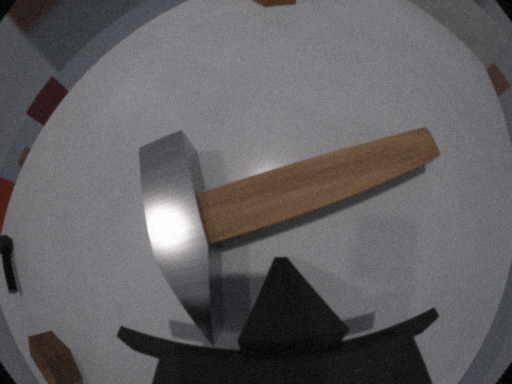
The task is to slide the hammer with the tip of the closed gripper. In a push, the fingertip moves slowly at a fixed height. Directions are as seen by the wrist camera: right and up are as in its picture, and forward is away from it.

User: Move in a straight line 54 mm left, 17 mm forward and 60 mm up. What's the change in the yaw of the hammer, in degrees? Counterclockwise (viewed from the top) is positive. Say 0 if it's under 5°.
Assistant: 40

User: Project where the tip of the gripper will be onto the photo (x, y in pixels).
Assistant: (192, 155)
